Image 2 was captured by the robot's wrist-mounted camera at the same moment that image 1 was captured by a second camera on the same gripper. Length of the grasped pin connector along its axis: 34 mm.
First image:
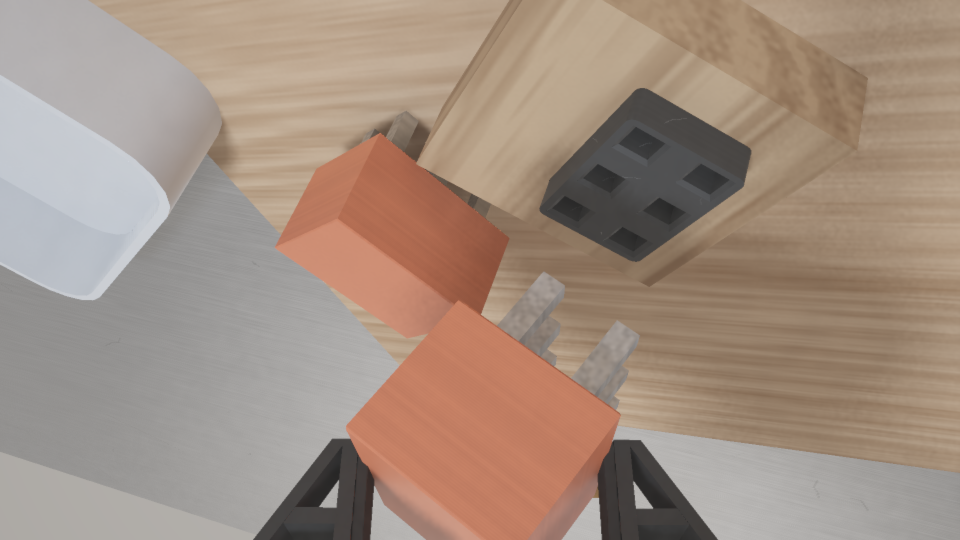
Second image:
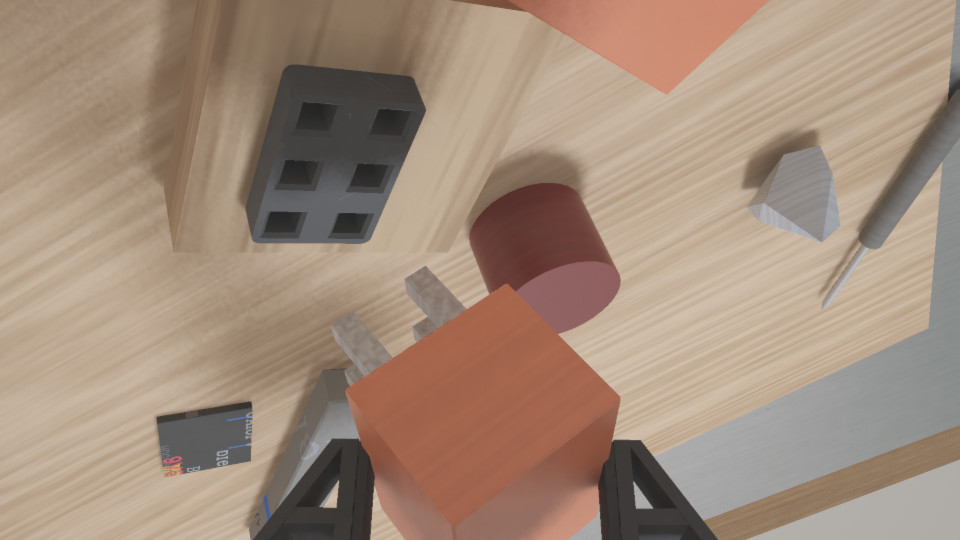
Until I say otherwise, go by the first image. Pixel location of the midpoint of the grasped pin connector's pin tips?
[583, 344]
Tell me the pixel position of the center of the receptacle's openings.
[633, 198]
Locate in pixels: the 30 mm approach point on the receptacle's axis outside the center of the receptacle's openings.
[587, 352]
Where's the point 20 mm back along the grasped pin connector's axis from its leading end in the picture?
[499, 449]
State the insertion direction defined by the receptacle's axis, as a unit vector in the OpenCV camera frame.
[0.32, -0.82, 0.48]
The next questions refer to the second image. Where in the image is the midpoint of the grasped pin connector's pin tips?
[390, 348]
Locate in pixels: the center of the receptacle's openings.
[335, 177]
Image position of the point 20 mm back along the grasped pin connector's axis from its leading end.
[472, 444]
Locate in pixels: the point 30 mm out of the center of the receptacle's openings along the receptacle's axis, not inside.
[380, 327]
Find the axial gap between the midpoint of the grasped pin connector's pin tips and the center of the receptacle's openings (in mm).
31.2
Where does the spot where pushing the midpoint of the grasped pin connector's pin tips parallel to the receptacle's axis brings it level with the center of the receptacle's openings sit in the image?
[343, 193]
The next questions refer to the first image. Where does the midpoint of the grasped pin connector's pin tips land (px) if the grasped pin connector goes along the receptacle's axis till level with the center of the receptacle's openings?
[632, 181]
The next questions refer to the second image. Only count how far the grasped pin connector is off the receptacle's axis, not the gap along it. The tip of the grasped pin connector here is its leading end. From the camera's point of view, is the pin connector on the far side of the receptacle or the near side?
The far side
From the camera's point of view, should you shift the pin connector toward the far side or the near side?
The near side
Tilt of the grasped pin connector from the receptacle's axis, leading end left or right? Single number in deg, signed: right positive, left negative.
-20
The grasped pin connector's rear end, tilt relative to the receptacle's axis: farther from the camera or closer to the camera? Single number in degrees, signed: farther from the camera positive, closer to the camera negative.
-1
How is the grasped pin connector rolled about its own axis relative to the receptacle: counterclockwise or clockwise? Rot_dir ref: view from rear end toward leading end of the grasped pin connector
Counterclockwise
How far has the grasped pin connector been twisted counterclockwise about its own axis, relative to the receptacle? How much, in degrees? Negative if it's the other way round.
23
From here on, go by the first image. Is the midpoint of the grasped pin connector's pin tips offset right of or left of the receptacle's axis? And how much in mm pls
0.9 mm left
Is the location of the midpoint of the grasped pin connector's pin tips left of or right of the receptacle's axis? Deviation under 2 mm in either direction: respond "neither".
neither
